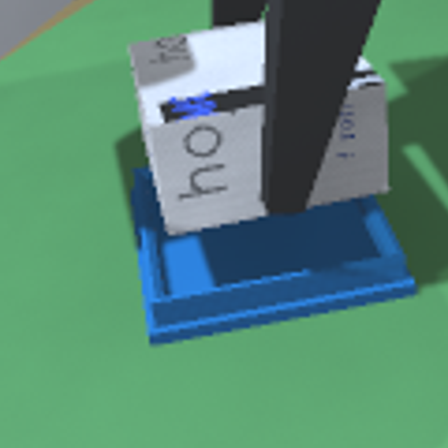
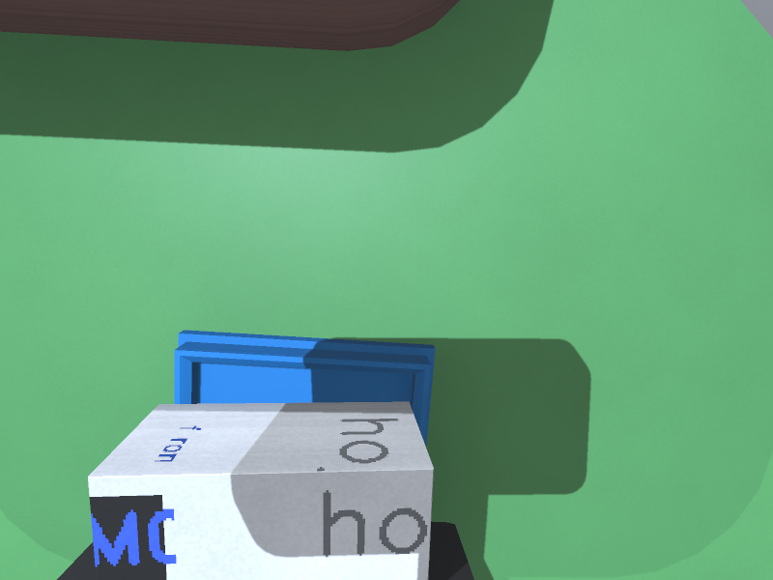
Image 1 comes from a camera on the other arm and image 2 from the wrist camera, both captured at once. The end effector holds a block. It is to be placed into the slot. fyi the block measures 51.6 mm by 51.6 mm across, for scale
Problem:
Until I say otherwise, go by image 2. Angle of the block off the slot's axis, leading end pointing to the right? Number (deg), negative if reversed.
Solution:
-3
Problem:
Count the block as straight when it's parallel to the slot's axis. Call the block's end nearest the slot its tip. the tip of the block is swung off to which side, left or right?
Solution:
left
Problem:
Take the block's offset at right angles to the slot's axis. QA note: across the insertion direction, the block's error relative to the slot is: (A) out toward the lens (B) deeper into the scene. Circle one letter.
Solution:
B
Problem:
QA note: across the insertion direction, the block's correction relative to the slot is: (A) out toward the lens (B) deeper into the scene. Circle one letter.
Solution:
A
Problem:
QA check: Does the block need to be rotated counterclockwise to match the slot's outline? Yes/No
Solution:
No
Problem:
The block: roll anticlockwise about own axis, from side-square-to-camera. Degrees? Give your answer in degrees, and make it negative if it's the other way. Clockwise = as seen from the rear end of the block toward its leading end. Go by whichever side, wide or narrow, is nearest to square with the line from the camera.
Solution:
10
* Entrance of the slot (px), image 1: (256, 208)
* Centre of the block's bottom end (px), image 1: (256, 162)
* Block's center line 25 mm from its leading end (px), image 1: (246, 69)
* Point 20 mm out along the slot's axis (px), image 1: (249, 141)
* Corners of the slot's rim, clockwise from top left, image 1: (145, 172), (333, 141), (388, 250), (163, 291)
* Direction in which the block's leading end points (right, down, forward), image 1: [0.03, 0.82, 0.57]
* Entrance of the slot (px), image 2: (299, 475)
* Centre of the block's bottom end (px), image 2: (288, 514)
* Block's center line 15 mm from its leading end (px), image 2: (279, 564)
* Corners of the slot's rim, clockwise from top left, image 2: (188, 364), (416, 377), (399, 575), (187, 568)
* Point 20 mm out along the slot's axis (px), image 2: (285, 528)
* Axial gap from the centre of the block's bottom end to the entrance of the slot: 13.9 mm
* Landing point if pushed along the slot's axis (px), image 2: (297, 479)
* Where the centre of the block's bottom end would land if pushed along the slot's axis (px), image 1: (261, 208)
